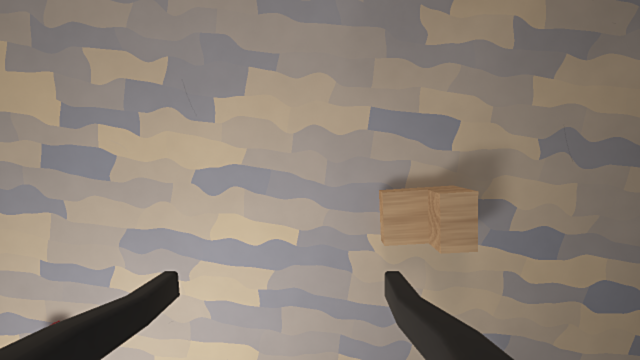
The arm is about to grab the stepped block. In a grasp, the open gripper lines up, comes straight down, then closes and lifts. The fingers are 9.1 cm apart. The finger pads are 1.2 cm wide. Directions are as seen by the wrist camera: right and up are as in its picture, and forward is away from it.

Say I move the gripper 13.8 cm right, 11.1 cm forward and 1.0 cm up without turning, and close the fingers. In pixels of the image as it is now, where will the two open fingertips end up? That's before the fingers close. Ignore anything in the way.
[400, 218] and [499, 218]

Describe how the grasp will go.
It's held firmly, and lifts cleanly.

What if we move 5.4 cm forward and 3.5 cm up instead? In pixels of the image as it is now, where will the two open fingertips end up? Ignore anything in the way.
[227, 197] and [361, 196]

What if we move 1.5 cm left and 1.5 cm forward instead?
[168, 270] and [346, 270]

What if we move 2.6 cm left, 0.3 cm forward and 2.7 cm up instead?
[126, 222] and [324, 221]

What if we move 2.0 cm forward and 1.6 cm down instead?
[201, 296] and [373, 297]
